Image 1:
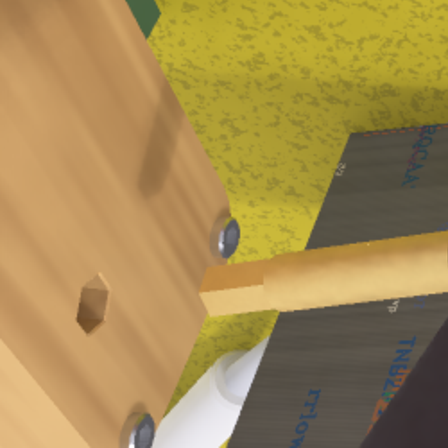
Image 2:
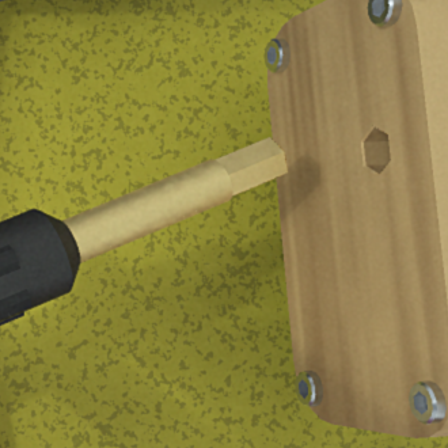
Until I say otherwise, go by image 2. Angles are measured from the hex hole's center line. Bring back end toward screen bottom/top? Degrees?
Toward screen top, 19°
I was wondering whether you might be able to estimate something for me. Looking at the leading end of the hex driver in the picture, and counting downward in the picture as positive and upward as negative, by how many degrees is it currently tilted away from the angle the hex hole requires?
-19°
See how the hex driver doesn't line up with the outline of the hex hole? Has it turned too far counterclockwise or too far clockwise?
clockwise
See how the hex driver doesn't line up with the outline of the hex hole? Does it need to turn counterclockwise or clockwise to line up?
counterclockwise
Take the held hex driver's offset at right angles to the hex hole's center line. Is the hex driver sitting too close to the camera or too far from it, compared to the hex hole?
Too far
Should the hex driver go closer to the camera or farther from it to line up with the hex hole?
Closer
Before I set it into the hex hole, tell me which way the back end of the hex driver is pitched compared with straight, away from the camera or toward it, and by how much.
Toward the camera by 2°
